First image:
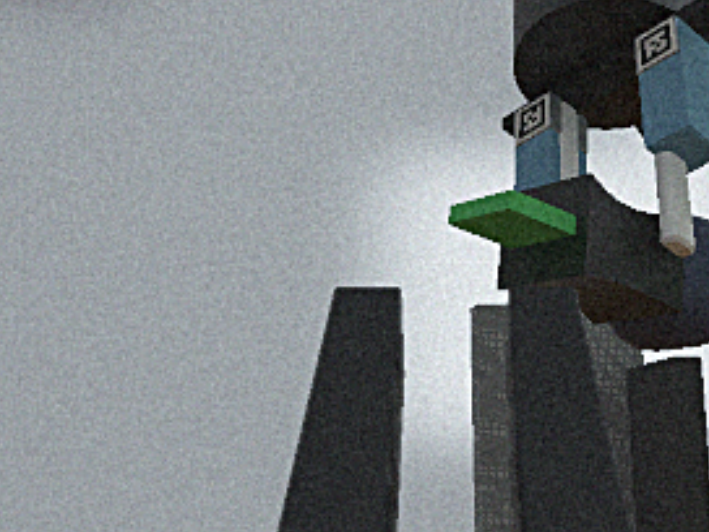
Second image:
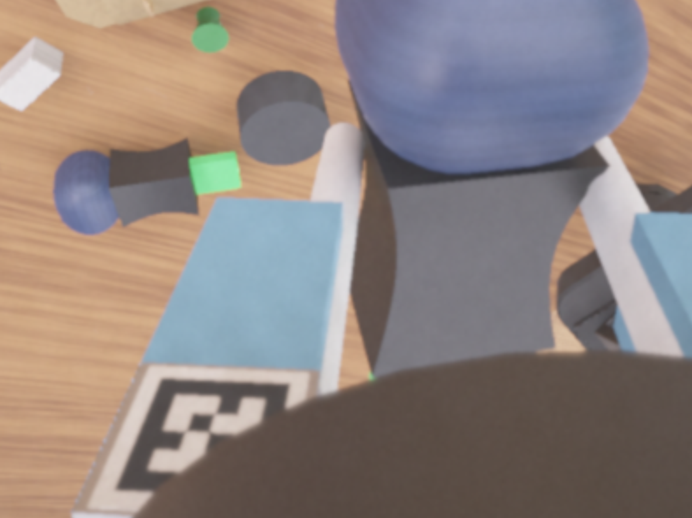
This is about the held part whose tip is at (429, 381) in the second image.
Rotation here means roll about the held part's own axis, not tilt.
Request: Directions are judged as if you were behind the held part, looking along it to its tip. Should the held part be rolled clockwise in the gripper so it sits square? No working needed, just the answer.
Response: Yes
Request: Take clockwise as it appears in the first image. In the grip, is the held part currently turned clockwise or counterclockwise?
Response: Clockwise
